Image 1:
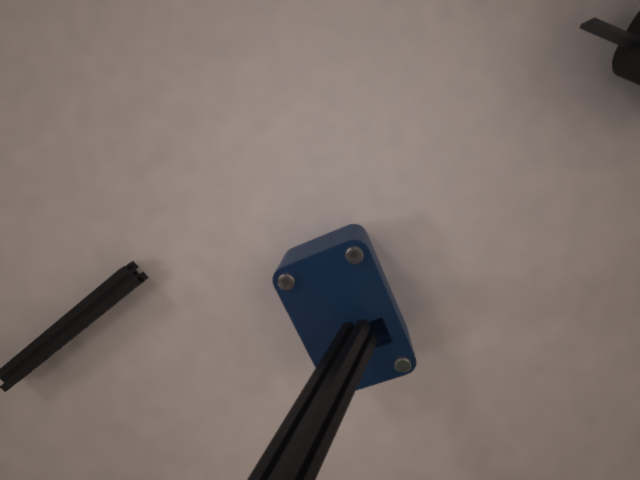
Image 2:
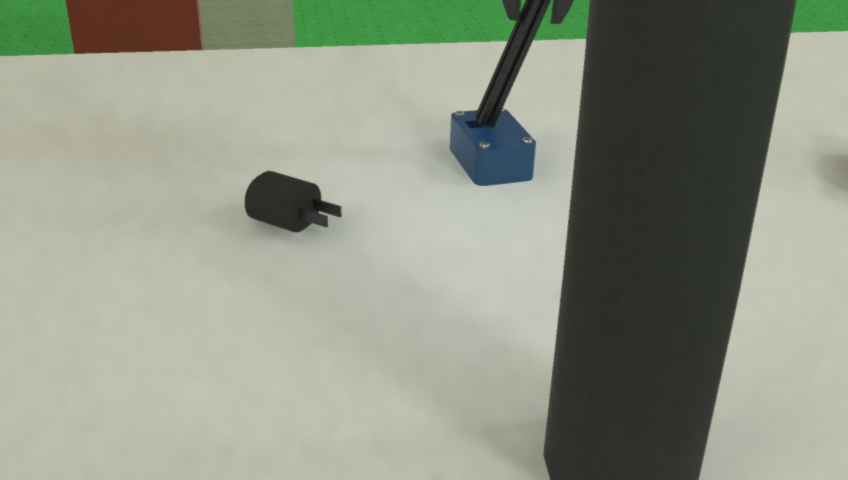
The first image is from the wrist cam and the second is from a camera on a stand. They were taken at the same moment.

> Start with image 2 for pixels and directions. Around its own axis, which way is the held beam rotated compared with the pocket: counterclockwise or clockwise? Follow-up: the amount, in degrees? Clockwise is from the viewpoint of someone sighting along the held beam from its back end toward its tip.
2° counterclockwise
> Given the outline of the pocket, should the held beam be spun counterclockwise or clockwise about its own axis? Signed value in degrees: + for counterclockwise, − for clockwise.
-2
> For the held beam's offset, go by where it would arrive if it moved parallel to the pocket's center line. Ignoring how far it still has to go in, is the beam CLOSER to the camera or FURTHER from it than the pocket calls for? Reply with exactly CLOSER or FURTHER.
CLOSER
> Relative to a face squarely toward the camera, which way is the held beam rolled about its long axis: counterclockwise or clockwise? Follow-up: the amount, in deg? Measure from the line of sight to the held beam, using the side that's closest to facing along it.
Unclear from this view: probably between 14° counterclockwise and 42° counterclockwise. I'd look again from closer, or from another side.
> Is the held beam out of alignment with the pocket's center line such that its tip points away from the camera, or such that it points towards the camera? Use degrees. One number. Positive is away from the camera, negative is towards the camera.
-8
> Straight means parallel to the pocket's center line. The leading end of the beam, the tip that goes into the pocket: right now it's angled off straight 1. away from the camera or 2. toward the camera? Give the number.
2
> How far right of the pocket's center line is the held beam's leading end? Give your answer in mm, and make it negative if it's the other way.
4.8
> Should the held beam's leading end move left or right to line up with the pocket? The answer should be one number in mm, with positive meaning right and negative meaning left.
-4.8
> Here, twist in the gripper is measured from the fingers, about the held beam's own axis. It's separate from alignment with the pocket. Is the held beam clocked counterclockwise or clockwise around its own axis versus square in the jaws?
counterclockwise
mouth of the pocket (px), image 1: (373, 334)
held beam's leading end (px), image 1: (360, 332)
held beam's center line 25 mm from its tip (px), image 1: (334, 380)
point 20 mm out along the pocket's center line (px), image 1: (376, 367)
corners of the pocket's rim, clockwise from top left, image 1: (353, 327), (382, 317), (393, 342), (365, 351)
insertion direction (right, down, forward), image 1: [0.08, -0.29, 0.95]
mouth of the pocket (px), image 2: (475, 124)
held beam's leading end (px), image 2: (484, 122)
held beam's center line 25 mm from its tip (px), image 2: (500, 85)
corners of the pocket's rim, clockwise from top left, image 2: (464, 121), (481, 119), (487, 126), (470, 128)
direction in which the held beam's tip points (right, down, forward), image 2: [-0.37, 0.85, 0.38]
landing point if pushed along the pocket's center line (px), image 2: (483, 126)
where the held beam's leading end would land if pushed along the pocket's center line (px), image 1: (360, 328)
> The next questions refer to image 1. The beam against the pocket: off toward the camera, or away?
toward the camera
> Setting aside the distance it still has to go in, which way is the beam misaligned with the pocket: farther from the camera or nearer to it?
Nearer
